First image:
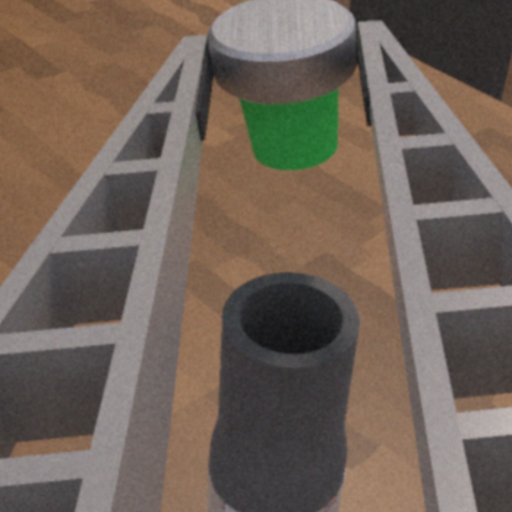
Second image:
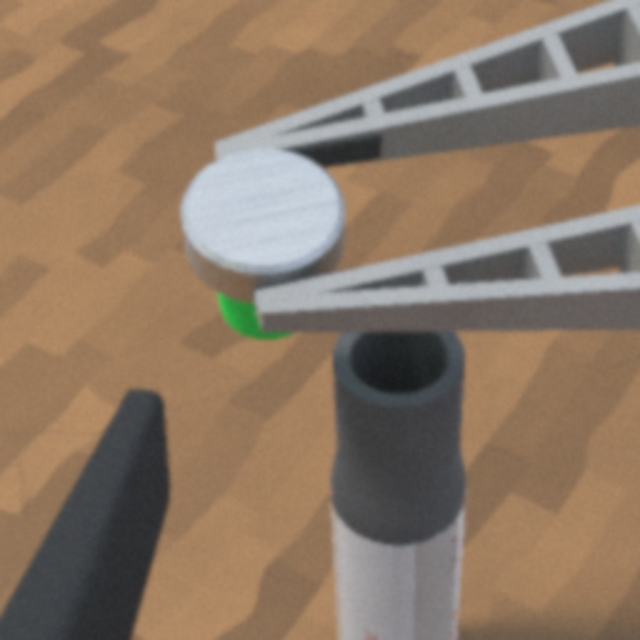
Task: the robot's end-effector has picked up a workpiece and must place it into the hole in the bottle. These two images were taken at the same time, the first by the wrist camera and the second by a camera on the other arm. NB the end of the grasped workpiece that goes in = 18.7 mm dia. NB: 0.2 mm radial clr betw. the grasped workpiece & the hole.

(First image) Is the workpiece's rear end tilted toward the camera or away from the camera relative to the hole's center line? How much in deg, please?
1° toward
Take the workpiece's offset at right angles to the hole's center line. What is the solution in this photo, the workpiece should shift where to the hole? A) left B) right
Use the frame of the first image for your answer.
B
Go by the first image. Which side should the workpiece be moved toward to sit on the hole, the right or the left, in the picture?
right
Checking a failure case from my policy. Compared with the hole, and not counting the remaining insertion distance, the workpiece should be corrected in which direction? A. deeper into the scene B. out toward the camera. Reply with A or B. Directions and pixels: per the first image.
B
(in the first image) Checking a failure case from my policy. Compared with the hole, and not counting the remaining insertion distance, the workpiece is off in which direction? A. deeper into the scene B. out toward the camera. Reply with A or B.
A
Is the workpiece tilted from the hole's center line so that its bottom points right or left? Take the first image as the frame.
right
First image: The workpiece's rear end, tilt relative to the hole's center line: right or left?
left
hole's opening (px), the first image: (291, 316)
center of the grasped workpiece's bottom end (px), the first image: (295, 146)
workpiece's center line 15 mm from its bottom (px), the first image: (287, 78)
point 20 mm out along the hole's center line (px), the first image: (299, 231)
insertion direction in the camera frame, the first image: [-0.12, 0.82, 0.55]
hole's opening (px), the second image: (399, 356)
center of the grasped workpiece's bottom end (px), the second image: (267, 301)
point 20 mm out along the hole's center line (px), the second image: (399, 281)
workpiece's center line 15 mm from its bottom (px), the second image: (265, 249)
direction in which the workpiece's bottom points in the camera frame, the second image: [-0.08, 0.59, 0.81]
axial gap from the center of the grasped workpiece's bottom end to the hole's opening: 22 mm
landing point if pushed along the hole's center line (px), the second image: (274, 385)
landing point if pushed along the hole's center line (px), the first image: (288, 235)
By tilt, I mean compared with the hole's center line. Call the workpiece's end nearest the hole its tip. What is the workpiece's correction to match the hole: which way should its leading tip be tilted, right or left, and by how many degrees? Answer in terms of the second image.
Right, 2 degrees
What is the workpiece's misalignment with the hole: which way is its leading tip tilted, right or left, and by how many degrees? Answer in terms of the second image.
Left, 2 degrees
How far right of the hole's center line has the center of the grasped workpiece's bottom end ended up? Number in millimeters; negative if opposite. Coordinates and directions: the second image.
-24
